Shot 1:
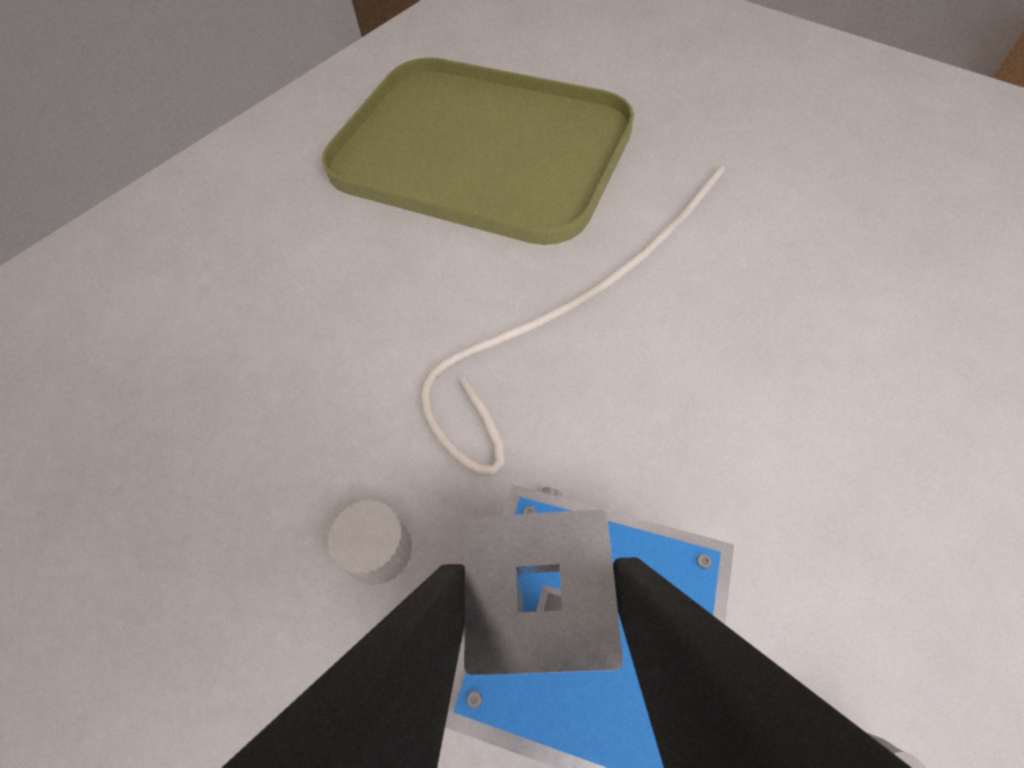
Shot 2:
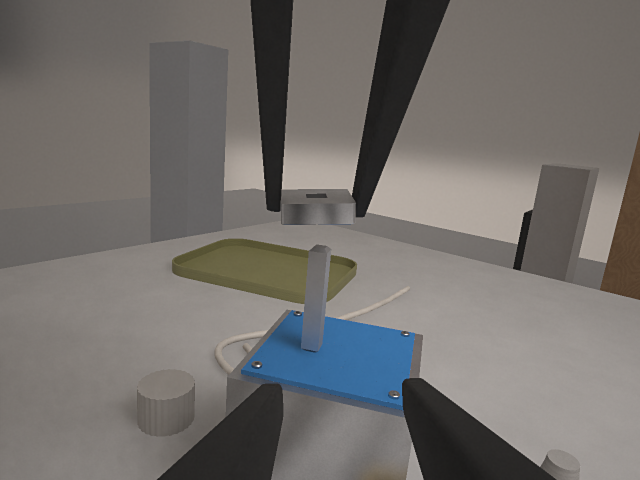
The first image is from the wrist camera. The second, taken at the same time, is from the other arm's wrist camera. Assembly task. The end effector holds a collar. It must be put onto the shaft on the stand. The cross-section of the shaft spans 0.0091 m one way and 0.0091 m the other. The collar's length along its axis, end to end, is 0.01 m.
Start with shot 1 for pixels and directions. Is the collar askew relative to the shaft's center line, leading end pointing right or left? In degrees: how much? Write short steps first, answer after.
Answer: Leading end at (542,594)
10 mm back along its center line: (538,587)
If it were straight, that would be at (542,585)
The difference has a component of 3.8 px left
At about 4.51 px/mm, that's 3.8 / 4.51 = 0.8 mm
Its top leans asin(0.8 / 10) = 5° that way, so its leading end points right
Answer: right, 5 deg
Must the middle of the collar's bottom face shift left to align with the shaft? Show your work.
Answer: Leading end at (542,594), shaft at (555,605)
Gap along the axis ≈ 15.1 mm
Pushed straight on, it lands at (542,605)
Its miss has a component of 12.7 px left
Scale that way ≈ 3.86 px/mm
Offset = 12.7 / 3.86 = 3.3 mm
Answer: no
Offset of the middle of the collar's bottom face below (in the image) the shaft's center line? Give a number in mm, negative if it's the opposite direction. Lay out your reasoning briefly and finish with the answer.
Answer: Leading end at (542,594), shaft at (555,605)
Gap along the axis ≈ 15.1 mm
Pushed straight on, it lands at (542,605)
Its miss has a component of 0.8 px up in the image
Scale that way ≈ 4.08 px/mm
Offset = 0.8 / 4.08 = 0.2 mm
Answer: -0.2
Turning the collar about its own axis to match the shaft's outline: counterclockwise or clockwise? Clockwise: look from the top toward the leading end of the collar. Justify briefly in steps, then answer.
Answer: Across its leading end, its midline runs from (473,597) to (613,590)
Matched to the shaft, that would run from (476,574) to (612,614)
So it's rolled about 18° counterclockwise
Answer: clockwise
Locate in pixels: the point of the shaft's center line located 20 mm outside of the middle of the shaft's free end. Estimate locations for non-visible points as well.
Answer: (556,590)
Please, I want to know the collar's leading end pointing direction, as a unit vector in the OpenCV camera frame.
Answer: [0.14, 0.46, 0.88]
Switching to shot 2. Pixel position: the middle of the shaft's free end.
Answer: (320,246)
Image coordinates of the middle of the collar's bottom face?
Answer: (316,215)
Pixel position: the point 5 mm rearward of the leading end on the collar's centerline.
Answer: (316,205)
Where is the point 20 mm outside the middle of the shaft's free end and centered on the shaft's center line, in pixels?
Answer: (324,206)
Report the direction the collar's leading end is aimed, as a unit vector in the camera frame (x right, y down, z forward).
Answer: [0.00, 0.95, 0.30]
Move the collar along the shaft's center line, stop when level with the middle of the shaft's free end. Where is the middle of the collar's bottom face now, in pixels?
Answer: (313,245)
